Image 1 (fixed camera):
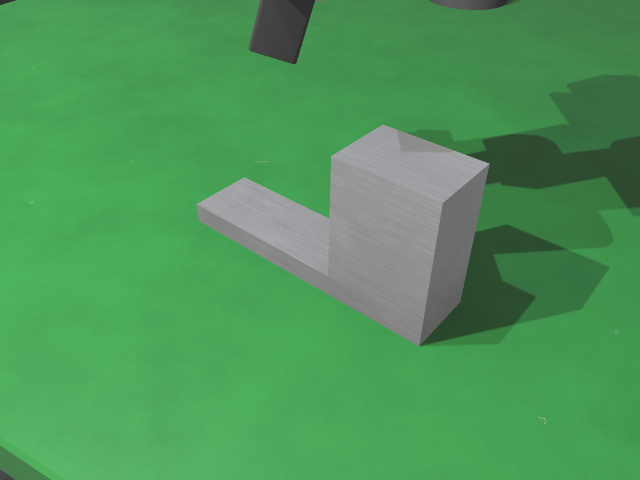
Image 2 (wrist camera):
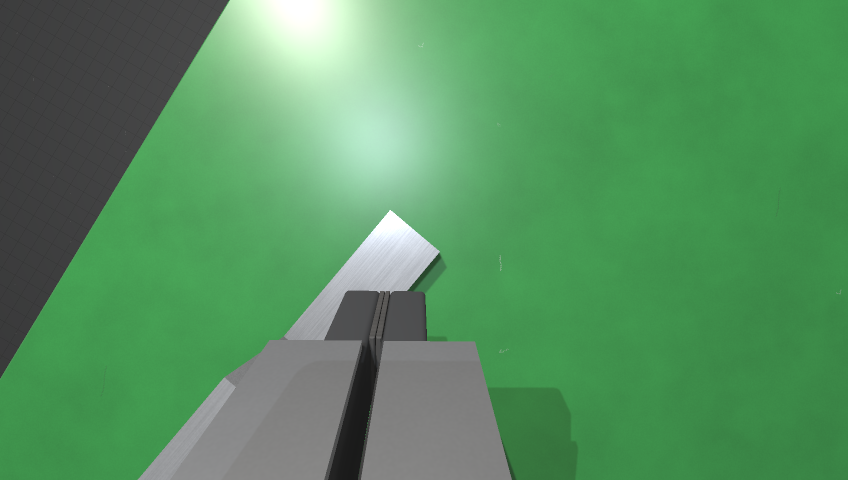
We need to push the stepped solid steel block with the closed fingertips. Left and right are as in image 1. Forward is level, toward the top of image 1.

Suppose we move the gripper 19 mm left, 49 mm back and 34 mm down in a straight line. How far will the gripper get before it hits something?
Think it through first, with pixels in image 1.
Path of the gripper's tip: [274, 47] to [226, 166]
Height above the table: 95 mm to 61 mm
Nothing is in the way.
Answer: All the way
